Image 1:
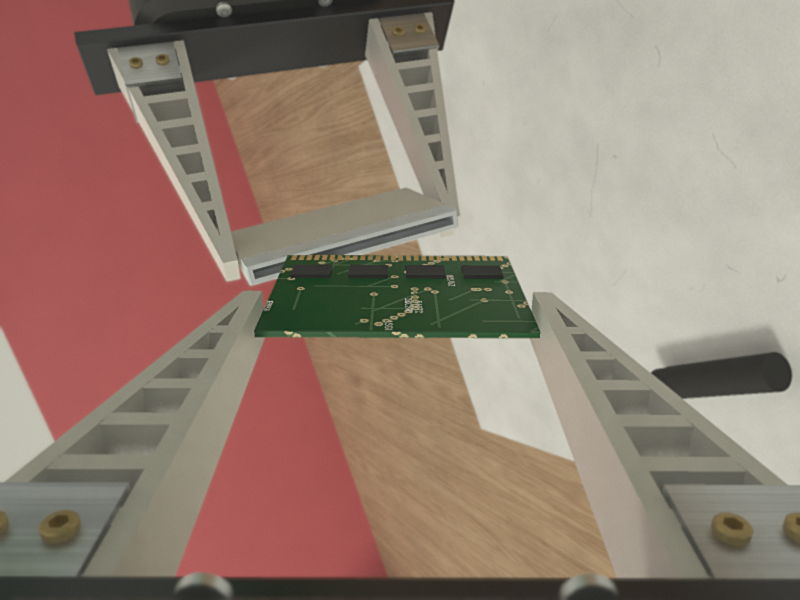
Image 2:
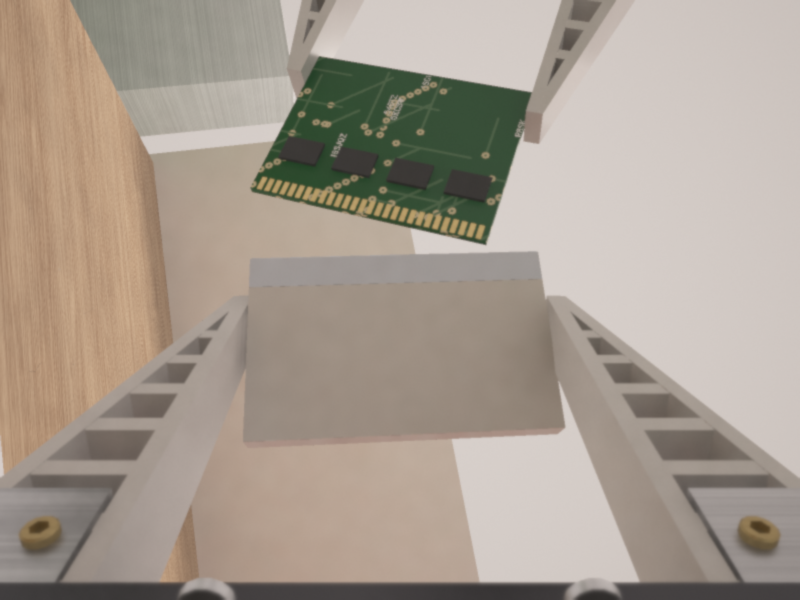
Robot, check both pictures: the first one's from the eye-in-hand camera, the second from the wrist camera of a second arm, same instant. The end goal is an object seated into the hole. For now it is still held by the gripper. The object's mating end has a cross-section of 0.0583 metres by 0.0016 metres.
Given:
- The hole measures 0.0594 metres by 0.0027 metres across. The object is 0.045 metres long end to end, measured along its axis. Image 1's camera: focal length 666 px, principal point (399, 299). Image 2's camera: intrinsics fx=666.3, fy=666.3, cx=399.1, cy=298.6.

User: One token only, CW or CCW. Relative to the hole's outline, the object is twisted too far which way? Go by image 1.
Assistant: CW
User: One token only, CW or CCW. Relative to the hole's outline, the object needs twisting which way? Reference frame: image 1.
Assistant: CCW
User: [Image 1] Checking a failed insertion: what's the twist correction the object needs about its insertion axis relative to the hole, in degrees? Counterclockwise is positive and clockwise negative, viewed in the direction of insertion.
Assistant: 9°
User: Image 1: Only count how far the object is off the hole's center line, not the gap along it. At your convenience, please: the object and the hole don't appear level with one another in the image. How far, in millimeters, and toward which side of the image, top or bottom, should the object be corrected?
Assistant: Toward the top, 1 mm
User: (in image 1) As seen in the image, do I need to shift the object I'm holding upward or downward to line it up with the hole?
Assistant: upward
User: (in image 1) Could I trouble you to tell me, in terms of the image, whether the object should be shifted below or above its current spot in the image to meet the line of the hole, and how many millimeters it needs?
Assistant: Above, 1 mm
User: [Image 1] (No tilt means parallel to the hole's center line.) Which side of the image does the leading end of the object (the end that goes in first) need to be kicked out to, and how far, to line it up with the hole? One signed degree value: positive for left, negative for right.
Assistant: 21°
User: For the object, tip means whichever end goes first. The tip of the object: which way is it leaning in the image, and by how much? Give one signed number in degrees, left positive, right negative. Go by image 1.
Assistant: -21°
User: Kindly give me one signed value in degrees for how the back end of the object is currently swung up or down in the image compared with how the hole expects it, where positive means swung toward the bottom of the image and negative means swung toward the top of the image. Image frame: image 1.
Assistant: +4°
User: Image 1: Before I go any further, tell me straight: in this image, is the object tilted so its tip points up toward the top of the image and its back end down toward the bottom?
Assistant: Yes
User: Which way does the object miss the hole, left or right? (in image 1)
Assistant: right
